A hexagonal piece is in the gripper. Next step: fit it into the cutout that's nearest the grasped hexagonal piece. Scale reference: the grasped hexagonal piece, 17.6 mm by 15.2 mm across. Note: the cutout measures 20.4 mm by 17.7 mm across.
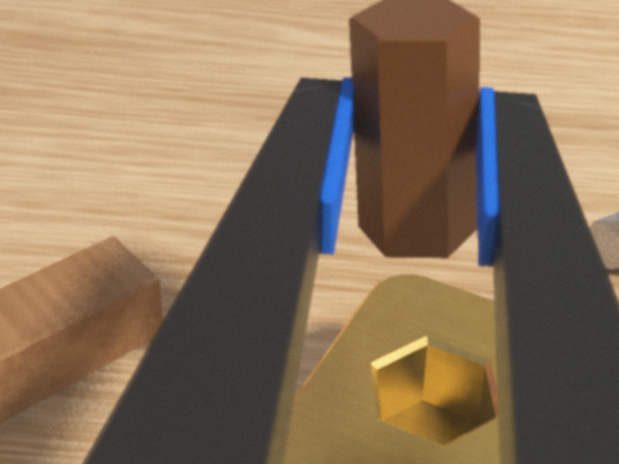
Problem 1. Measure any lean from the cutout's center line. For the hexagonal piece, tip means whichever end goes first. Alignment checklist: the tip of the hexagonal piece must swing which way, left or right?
left
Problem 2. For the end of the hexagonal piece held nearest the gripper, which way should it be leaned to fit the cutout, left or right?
right
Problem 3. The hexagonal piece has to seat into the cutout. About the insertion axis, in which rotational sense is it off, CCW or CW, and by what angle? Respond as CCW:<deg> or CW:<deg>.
CCW:22
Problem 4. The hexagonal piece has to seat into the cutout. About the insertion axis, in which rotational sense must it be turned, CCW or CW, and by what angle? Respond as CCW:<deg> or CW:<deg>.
CW:22
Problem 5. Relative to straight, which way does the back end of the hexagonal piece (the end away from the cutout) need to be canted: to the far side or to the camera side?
Camera side
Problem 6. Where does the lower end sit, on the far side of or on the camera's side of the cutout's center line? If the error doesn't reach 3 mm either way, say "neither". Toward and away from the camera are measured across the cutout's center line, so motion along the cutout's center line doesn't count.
neither
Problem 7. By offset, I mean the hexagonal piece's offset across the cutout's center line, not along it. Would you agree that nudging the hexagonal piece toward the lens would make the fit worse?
No
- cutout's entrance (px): [435, 388]
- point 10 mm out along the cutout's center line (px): [439, 341]
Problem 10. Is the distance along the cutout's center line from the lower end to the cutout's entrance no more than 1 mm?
no
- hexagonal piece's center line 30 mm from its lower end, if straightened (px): [432, 49]
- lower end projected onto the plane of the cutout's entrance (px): [406, 380]
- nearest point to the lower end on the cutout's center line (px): [449, 236]
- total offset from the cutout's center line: 5 mm
